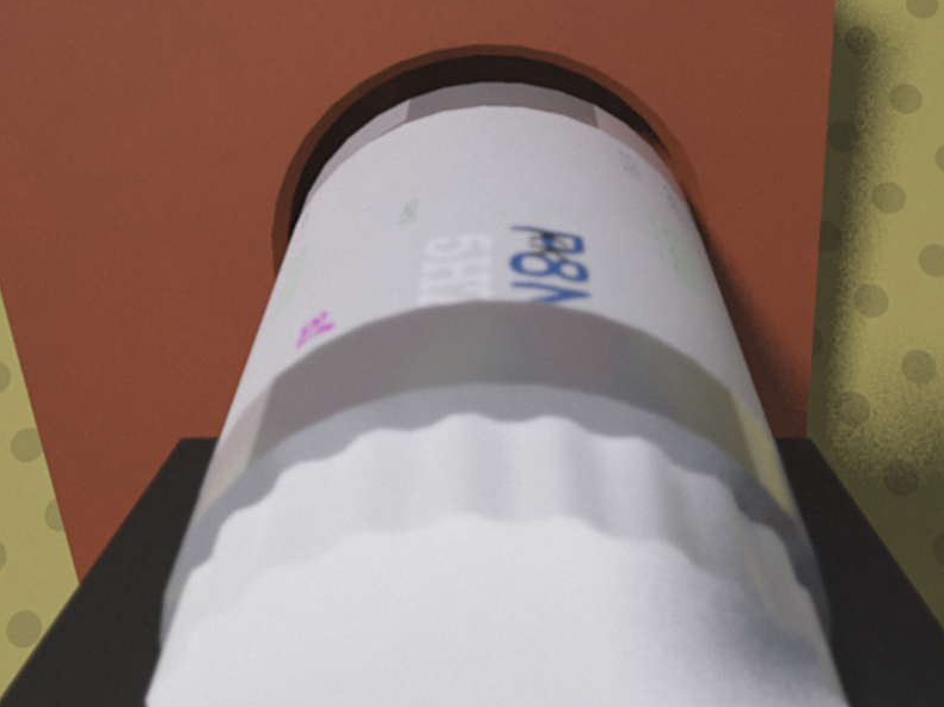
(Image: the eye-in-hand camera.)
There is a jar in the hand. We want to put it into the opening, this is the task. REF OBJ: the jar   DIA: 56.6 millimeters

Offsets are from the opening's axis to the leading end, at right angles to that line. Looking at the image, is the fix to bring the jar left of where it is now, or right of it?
The fix is to bring it left.

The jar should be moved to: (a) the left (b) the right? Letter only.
a

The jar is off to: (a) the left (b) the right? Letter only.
b
